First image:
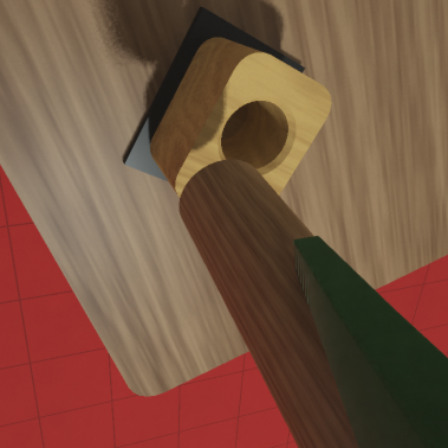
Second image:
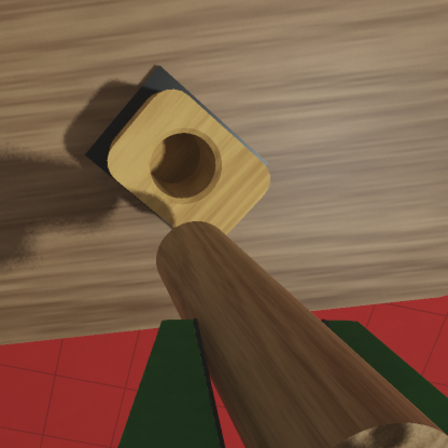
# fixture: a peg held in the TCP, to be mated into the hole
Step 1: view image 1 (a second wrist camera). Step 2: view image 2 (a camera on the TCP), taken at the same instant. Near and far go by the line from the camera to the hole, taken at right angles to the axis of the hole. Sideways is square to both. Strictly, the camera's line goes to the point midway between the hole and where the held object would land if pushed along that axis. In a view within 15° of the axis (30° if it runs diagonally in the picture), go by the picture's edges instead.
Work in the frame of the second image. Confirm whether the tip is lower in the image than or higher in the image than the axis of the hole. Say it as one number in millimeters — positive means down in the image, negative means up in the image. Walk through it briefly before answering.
Tip at (193, 258), hole at (183, 166)
Gap along the axis ≈ 28.6 mm
Pushed straight in, it lands at (181, 231)
Its miss has a component of 64.2 px down in the image
Scale that way ≈ 2.6 px/mm
Offset = 64.2 / 2.6 = 24.7 mm
Final answer: 24.7

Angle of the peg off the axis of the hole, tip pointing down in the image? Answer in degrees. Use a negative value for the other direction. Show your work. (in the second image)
Tip at (193, 258)
50 mm back along its center line: (265, 353)
If it were straight, that would be at (237, 348)
The difference has a component of 5.6 px down in the image
At about 4.53 px/mm, that's 5.6 / 4.53 = 1.2 mm
Its rear end leans asin(1.2 / 50) = 1° that way, so its tip points up in the image
Final answer: -1

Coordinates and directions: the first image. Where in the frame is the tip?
(221, 198)

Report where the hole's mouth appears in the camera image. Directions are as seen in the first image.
(257, 138)

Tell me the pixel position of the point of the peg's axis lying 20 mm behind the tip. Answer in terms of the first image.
(253, 245)

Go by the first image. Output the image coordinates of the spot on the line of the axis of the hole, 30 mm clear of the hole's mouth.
(306, 173)

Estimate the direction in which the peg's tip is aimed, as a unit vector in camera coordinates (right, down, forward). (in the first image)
[-0.26, -0.51, 0.82]

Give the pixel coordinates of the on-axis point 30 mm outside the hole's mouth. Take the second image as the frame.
(198, 181)

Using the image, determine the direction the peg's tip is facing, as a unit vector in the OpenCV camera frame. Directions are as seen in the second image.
[-0.12, -0.23, 0.97]

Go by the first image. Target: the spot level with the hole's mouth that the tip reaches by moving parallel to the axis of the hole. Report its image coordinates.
(188, 159)
